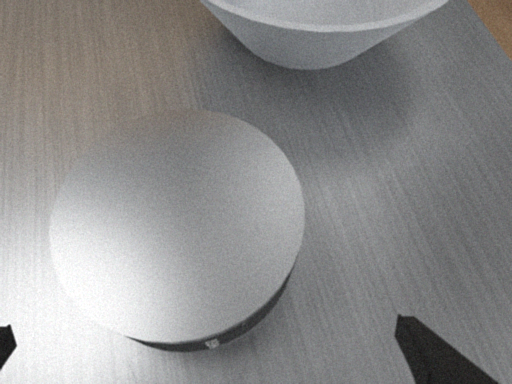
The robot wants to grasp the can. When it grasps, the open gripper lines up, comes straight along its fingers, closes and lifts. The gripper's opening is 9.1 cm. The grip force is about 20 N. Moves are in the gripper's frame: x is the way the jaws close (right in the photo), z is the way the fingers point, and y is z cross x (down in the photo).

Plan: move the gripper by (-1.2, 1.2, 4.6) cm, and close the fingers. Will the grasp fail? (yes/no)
no
